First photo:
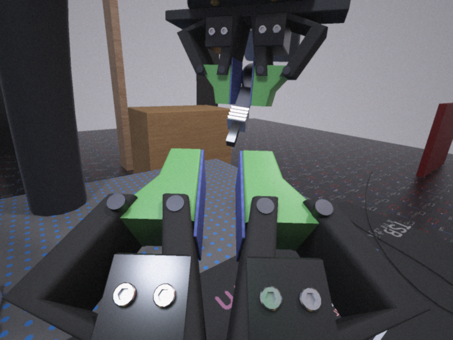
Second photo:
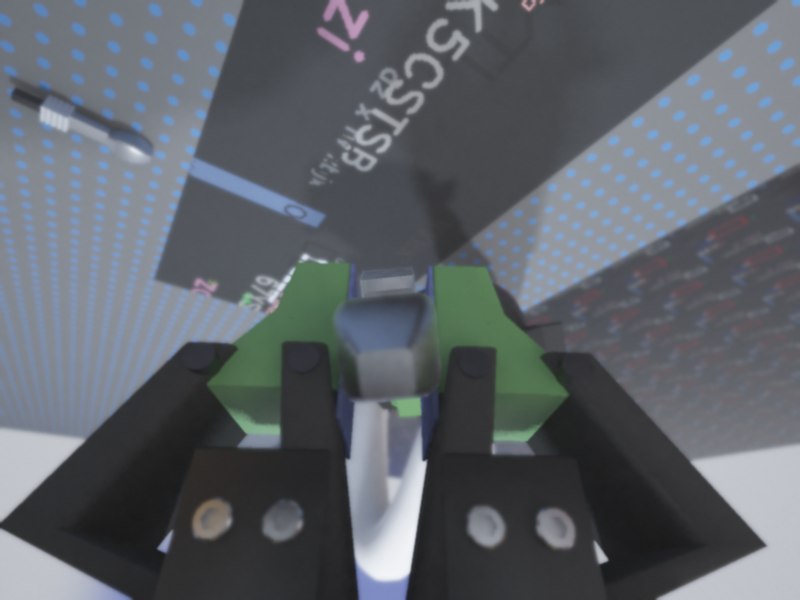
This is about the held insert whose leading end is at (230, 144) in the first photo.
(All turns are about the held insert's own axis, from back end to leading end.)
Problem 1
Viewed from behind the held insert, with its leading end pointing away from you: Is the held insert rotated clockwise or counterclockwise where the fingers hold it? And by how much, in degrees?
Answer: counterclockwise, 7°
